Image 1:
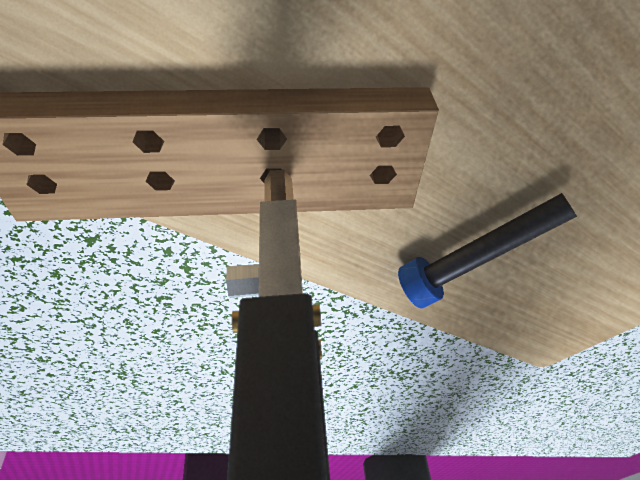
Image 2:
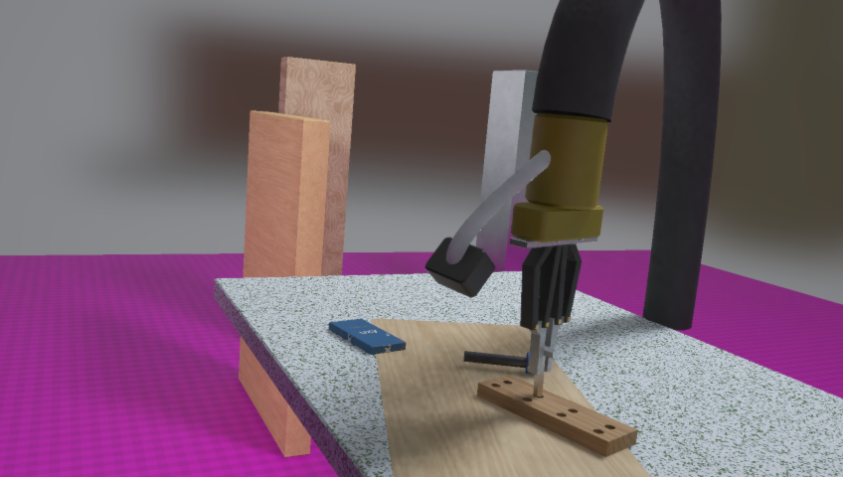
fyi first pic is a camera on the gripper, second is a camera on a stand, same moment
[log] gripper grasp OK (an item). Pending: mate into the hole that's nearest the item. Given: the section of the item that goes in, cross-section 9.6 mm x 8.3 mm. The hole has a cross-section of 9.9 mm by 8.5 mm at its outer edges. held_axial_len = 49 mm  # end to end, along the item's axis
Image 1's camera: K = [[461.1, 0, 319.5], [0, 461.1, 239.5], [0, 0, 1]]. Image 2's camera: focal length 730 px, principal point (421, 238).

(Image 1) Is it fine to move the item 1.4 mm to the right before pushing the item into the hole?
No. That move goes the wrong way. Tilt the item's rear end 2° away from the viewer, pivoting on its leading end. Roll it 3° clockwise, as seen from its rear end. Move the item 1.4 mm to the left. Then guide it straight in.
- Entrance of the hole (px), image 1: (273, 177)
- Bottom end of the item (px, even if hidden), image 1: (278, 178)
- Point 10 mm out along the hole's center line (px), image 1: (274, 198)
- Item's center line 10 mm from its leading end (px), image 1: (279, 197)
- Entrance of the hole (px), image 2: (538, 396)
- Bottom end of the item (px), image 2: (537, 395)
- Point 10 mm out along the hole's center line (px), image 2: (540, 385)
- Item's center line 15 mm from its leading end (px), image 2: (539, 379)
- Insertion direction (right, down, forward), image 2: [-0.08, 0.98, 0.17]
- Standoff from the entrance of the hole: 0.3 mm
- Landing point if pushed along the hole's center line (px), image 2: (537, 395)
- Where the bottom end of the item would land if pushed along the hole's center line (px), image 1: (278, 177)
